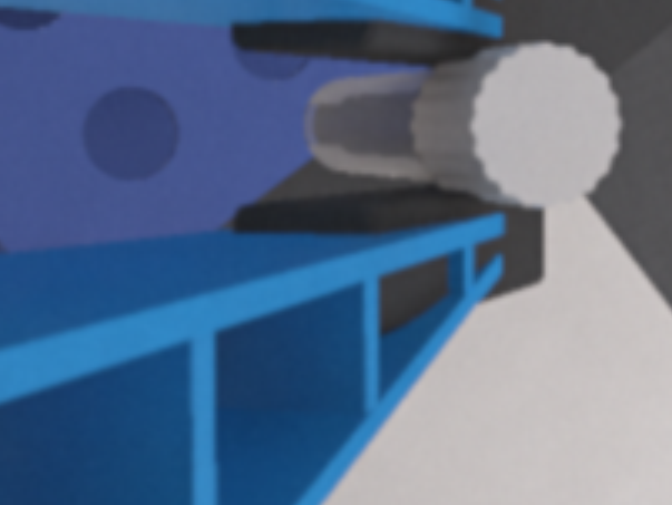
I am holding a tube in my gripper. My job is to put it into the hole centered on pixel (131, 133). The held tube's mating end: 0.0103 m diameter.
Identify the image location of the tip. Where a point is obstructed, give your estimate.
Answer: (346, 124)
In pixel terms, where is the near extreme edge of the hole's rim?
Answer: (82, 134)
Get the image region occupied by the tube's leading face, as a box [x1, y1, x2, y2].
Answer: [305, 82, 387, 166]
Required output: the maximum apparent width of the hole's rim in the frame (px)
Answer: 97
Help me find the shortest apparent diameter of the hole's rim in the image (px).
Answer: 94
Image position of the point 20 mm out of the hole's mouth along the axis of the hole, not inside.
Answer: (178, 133)
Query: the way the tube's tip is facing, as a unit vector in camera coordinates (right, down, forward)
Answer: [-0.47, 0.00, 0.88]
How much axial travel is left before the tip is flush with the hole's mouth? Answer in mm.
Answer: 39.9 mm
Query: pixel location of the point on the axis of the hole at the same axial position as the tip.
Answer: (235, 134)
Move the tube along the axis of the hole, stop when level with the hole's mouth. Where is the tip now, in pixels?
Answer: (227, 126)
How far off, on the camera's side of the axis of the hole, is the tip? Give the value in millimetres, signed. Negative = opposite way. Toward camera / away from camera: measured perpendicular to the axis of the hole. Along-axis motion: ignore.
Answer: -12.6
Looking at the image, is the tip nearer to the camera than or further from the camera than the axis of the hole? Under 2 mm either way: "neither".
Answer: Further
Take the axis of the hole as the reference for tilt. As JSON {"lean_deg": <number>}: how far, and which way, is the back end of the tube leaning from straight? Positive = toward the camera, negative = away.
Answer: {"lean_deg": 5.5}
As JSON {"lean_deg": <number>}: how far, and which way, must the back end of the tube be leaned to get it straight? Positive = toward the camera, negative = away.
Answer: {"lean_deg": -5.5}
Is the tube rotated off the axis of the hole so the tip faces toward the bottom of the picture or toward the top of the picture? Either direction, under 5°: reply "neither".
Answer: neither
